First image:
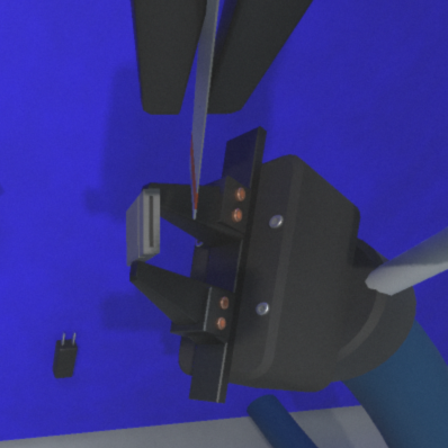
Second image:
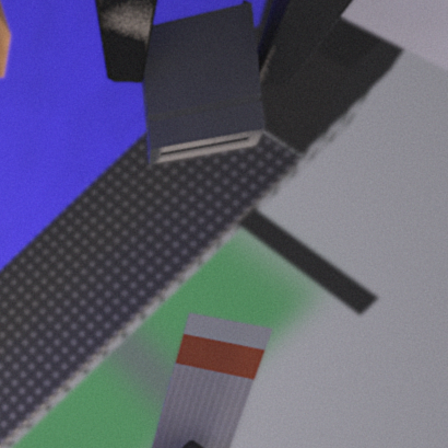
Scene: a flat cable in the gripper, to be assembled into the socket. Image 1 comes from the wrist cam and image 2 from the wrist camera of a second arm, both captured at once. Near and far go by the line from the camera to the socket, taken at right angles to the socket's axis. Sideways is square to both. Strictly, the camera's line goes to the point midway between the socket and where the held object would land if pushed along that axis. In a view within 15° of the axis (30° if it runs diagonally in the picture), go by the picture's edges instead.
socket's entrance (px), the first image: [151, 221]
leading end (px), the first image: [192, 190]
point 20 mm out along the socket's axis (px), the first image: [173, 200]
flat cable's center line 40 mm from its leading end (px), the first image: [207, 23]
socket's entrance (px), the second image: [203, 147]
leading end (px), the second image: [230, 320]
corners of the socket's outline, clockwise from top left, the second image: [161, 153], [249, 137], [247, 141], [160, 157]
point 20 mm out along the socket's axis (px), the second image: [214, 254]
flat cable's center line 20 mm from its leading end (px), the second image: [199, 417]
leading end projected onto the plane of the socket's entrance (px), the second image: [213, 145]
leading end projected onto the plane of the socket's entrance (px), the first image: [151, 227]
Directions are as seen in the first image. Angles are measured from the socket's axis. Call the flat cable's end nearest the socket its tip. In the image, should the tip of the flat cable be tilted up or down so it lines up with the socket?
up
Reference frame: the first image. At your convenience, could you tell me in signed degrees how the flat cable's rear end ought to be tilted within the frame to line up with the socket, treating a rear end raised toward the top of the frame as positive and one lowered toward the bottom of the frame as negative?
-16°
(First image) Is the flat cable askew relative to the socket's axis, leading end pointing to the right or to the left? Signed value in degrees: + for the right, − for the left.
19
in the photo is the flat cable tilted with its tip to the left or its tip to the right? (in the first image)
right
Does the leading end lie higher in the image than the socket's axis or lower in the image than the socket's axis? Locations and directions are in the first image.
lower
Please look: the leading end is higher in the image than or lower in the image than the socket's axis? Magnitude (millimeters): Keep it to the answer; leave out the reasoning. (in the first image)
lower, 1.7 mm
